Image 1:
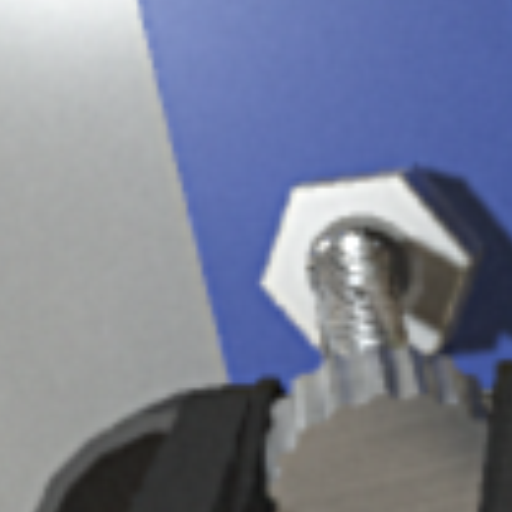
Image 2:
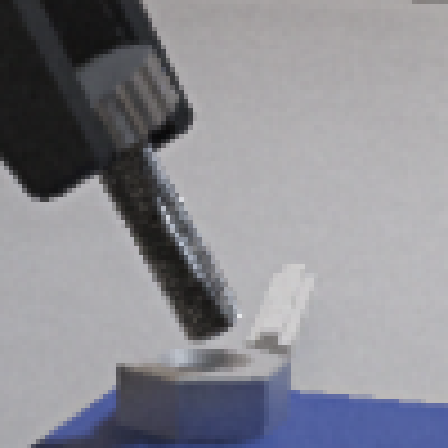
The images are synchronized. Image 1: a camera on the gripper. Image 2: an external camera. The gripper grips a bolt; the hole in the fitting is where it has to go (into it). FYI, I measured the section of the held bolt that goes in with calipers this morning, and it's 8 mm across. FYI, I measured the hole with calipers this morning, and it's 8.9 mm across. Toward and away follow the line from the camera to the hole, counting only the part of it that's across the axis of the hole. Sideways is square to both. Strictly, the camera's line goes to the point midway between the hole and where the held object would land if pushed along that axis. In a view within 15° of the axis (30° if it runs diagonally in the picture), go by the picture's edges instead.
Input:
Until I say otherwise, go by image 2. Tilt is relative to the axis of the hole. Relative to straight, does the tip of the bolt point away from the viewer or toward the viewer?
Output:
away

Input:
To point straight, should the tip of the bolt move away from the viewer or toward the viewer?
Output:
toward

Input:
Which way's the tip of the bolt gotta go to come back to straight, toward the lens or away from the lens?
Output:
Toward

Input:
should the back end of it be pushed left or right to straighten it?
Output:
right

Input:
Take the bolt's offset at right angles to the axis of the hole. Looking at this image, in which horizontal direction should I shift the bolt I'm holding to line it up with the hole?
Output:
To the left.

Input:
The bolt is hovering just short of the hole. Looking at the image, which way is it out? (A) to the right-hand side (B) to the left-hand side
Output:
A
